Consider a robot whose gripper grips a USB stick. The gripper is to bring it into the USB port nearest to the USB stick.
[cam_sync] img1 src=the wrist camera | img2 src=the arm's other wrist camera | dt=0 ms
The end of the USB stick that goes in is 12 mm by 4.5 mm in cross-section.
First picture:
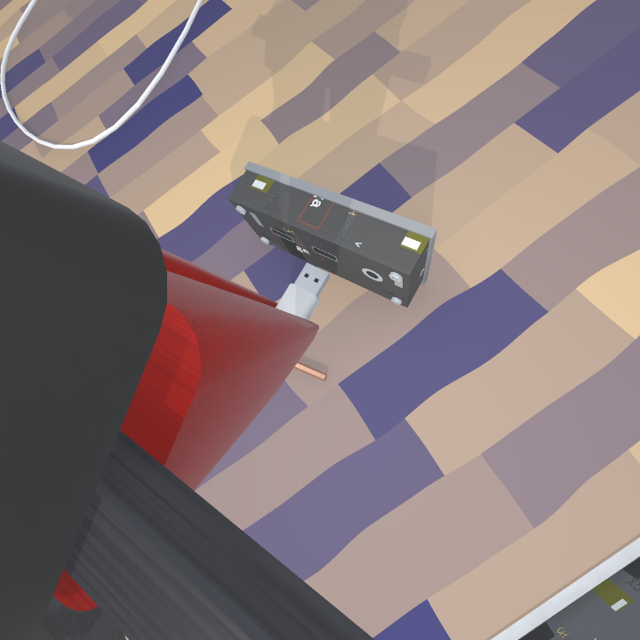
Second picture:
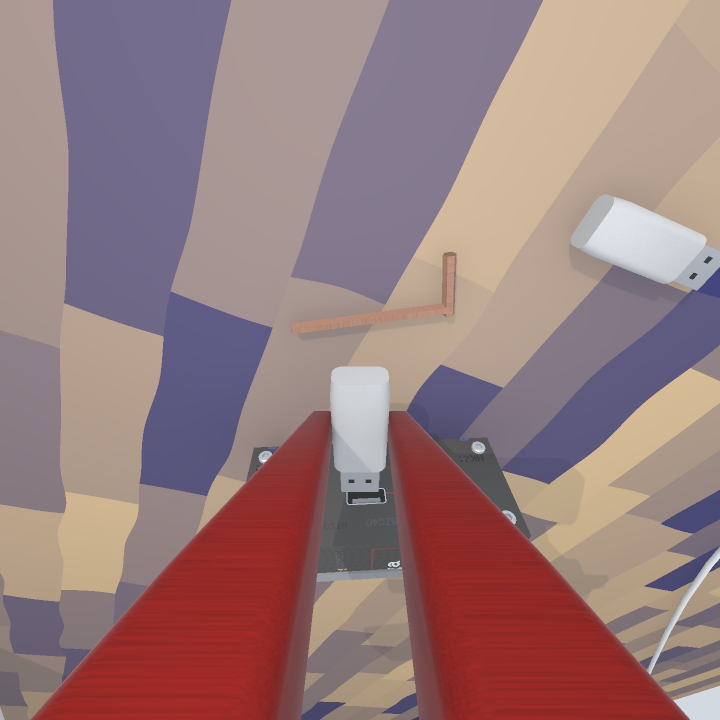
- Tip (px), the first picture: (318, 269)
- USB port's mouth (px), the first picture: (324, 253)
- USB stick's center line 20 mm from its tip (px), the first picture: (296, 306)
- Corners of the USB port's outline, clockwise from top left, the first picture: (312, 246), (335, 256), (337, 261), (314, 251)
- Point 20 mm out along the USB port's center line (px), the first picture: (303, 290)
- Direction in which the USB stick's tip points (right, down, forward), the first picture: [0.50, -0.86, 0.12]
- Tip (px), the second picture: (360, 486)
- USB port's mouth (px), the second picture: (366, 496)
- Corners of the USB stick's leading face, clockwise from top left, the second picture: (341, 480), (378, 480), (378, 492), (341, 492)
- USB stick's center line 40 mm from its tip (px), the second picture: (360, 392)
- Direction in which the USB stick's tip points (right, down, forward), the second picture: [0.00, 0.81, 0.58]
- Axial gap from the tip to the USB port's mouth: 8.5 mm
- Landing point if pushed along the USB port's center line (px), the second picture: (360, 501)
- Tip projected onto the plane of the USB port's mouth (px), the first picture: (327, 253)
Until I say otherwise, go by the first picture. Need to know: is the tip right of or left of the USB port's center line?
Right
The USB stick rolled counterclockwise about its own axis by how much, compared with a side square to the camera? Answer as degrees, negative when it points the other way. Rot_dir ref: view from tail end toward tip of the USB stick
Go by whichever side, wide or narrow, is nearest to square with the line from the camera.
21
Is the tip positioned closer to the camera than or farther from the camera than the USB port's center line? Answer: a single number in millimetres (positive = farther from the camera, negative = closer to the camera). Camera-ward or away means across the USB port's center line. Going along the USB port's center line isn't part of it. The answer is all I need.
-2.5
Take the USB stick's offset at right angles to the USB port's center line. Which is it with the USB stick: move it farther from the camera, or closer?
Move it farther from the camera, 2.5 mm.
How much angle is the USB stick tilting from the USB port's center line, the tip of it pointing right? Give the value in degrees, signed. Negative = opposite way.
0
